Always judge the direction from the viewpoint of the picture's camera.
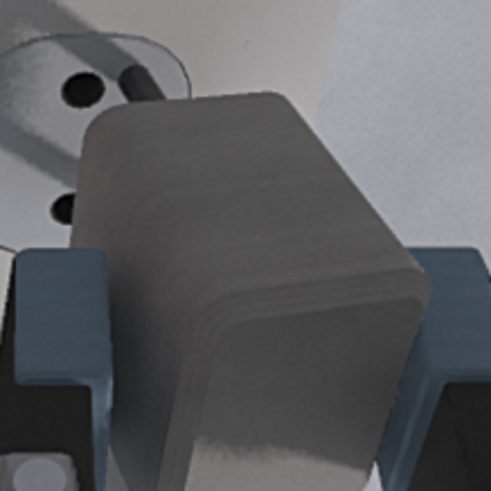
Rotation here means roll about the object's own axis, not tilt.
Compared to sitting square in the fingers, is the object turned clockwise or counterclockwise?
clockwise
